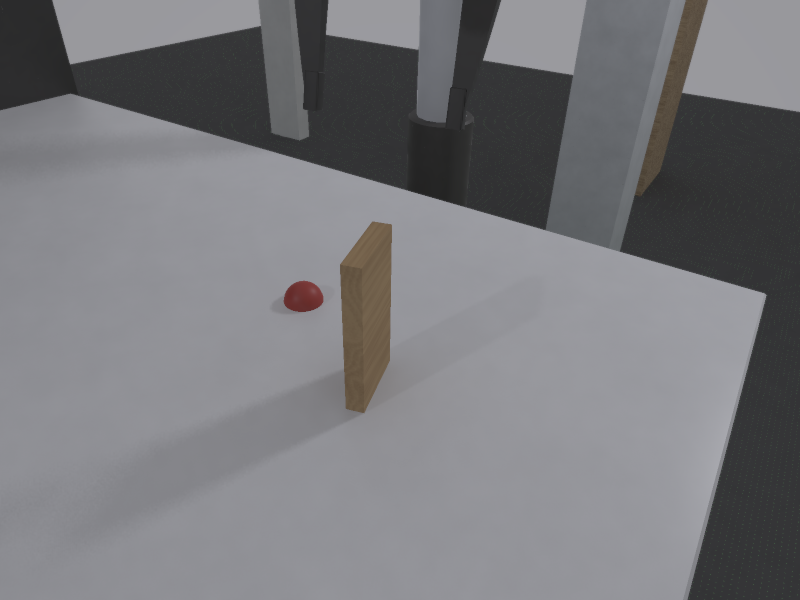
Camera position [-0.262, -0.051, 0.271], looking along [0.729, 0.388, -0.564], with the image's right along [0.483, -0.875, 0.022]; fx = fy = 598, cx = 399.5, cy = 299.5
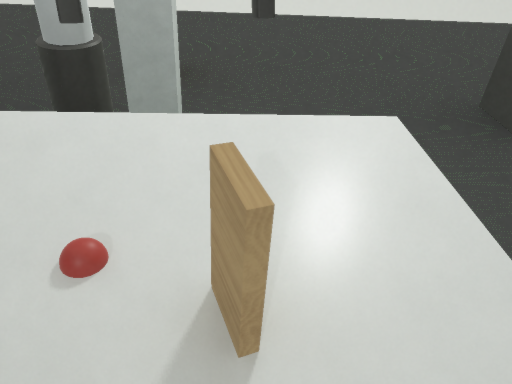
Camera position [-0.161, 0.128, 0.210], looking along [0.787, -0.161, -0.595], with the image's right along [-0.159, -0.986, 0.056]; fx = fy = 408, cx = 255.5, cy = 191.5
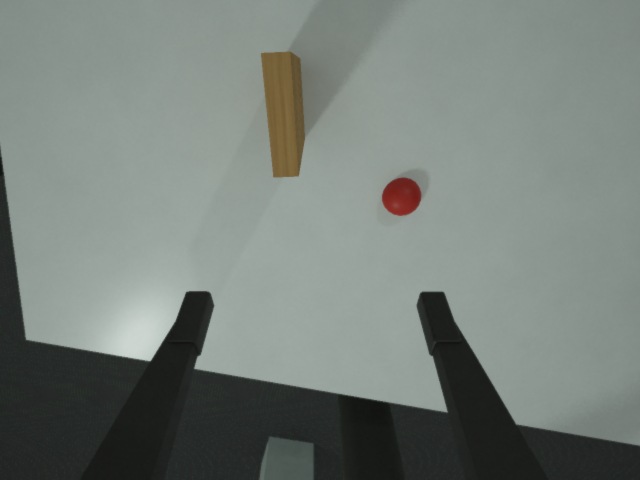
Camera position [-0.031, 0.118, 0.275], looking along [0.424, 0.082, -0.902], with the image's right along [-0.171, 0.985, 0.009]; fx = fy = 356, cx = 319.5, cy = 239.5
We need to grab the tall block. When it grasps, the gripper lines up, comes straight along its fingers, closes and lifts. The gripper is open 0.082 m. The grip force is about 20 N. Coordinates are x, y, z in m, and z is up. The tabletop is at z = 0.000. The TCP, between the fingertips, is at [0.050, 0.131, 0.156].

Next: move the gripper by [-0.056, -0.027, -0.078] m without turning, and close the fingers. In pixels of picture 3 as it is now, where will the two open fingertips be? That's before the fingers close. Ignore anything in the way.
[203, 117] and [360, 118]

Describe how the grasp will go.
It's held firmly, and lifts cleanly.

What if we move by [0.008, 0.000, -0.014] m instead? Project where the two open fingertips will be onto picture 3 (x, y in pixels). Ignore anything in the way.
[220, 294] and [404, 294]

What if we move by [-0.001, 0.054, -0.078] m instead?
[336, 234] and [470, 234]

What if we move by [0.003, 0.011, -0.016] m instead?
[246, 286] and [429, 286]

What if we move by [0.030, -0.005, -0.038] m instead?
[220, 302] and [374, 302]

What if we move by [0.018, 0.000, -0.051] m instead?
[235, 272] and [384, 272]

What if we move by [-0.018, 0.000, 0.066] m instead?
[133, 413] and [521, 412]

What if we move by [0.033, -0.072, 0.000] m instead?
[37, 339] and [232, 339]
